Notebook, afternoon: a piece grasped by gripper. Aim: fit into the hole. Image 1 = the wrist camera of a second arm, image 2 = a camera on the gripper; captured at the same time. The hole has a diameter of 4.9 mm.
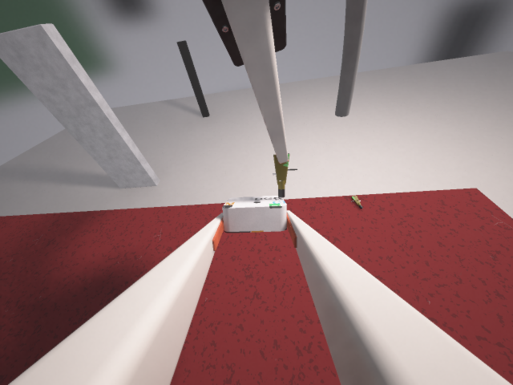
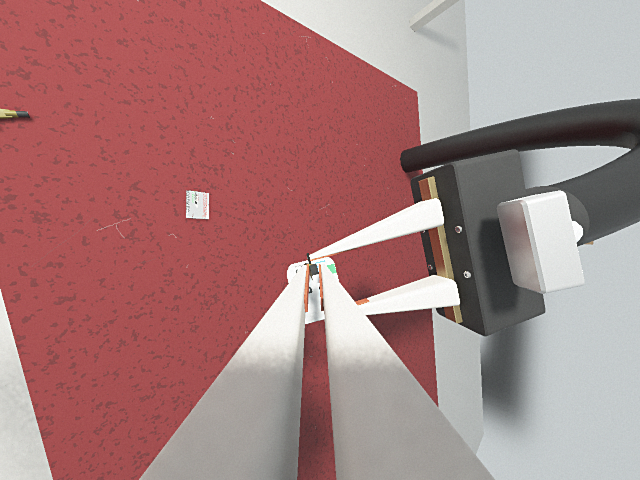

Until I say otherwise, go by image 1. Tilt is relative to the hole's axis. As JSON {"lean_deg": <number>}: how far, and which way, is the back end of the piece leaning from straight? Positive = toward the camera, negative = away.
{"lean_deg": 8}
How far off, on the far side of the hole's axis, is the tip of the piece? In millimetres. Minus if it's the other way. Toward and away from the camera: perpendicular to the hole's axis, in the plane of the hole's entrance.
8.2
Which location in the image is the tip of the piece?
x=281, y=196
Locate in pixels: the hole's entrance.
x=257, y=202
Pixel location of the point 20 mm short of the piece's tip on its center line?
x=281, y=168
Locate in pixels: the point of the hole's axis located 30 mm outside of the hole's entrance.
x=255, y=156
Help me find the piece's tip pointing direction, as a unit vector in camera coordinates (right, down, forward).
[0.04, 0.96, 0.29]
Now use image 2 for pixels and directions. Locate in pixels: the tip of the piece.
x=306, y=266
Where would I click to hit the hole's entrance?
x=322, y=287
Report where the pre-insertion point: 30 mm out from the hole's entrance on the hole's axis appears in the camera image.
x=328, y=302
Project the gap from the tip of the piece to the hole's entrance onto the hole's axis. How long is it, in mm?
1.7 mm
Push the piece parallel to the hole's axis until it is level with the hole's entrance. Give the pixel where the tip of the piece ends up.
x=306, y=265
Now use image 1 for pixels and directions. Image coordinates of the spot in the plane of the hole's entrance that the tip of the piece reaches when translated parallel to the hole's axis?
x=281, y=199
